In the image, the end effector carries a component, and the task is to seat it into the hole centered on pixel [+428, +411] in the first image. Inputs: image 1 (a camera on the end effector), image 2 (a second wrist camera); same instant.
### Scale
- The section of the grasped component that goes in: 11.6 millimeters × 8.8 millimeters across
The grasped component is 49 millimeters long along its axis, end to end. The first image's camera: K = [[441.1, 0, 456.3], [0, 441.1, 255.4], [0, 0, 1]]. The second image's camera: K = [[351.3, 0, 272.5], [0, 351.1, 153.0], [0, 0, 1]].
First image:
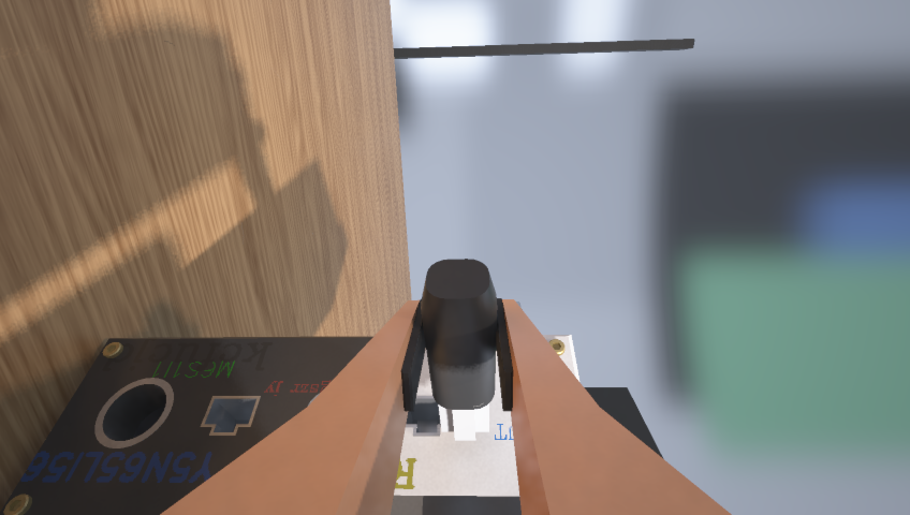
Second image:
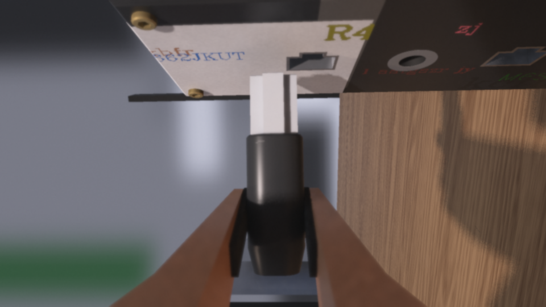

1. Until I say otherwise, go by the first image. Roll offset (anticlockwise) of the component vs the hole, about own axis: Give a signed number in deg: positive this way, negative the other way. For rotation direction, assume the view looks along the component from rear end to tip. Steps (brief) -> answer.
Across its tip, its midline runs from [442, 419] to [488, 419]
Matched to the hole, that would run from [442, 419] to [488, 419]
So it's rolled about 0°
=> 0
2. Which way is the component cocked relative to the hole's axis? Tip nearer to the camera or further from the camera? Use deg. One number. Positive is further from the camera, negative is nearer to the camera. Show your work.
If it were straight, the component would be seen about 22° from end-on
It's seen about 30° from end-on
Its rear end leans 30 - 22 = 8° further from the camera, so its tip points nearer to the camera
=> -8
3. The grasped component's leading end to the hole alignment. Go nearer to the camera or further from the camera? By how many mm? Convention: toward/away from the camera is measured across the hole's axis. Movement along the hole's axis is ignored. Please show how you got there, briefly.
The first image: tip at [465, 419], hole at [428, 411]
The second image: tip at [273, 78], hole at [311, 63]
Let g be the gap along the axis, d the offset away from the first image's camera, and s the offset to the right in the first image
s ≈ 9.3 mm
In the first image it looks -4.2 mm out along the axis: 0.4 g + 0.91 d - 0.09 s = -4.2
In the second image it looks 3.1 mm out along the axis: 0.91 g + 0.42 d + 0.04 s = 3.1
Solving: g = 5.9 mm, d = -6.3 mm
=> 6.3 mm further
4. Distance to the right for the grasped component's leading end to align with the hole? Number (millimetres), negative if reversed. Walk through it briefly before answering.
Tip at [465, 419], hole at [428, 411]
Gap along the axis ≈ 6.0 mm
Pushed straight in, it lands at [466, 428]
Its miss has a component of 35.2 px to the right
Scale that way ≈ 3.78 px/mm
Offset = 35.2 / 3.78 = 9.3 mm
=> -9.3
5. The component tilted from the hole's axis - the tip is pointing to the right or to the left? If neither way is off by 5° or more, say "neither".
neither
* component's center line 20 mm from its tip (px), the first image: [462, 372]
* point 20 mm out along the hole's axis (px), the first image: [420, 376]
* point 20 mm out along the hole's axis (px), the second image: [313, 134]
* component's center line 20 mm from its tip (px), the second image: [274, 155]
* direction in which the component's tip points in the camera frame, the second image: [-0.02, -1.00, 0.06]
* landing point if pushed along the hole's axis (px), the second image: [273, 56]
